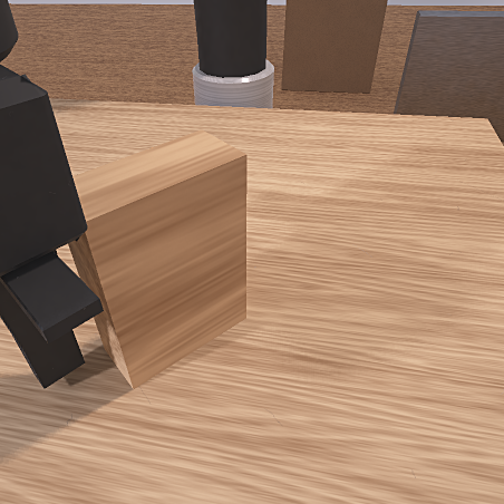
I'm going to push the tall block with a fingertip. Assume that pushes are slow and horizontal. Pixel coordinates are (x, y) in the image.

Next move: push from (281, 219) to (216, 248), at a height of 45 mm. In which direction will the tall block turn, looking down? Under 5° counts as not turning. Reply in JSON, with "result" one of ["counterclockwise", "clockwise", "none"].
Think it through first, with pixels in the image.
In the image, it goes mostly left.
The center of mass is at (166, 264). Projected to the push's height, it's at (167, 269).
The push's line passes through the center of mass.
Pushing left, through the center of mass, slides it with almost no turn.
Answer: {"result": "none"}
